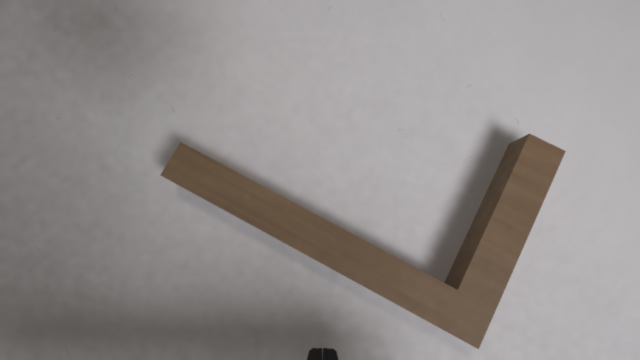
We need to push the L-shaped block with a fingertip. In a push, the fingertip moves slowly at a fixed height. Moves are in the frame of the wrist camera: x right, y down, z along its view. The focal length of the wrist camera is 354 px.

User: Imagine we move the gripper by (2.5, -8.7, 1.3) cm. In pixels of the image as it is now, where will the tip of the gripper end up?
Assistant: (379, 135)

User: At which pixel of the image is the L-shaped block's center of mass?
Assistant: (382, 233)

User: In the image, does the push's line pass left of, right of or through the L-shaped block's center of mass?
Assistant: Left of it

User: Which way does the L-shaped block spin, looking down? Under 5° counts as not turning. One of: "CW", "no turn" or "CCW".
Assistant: CW
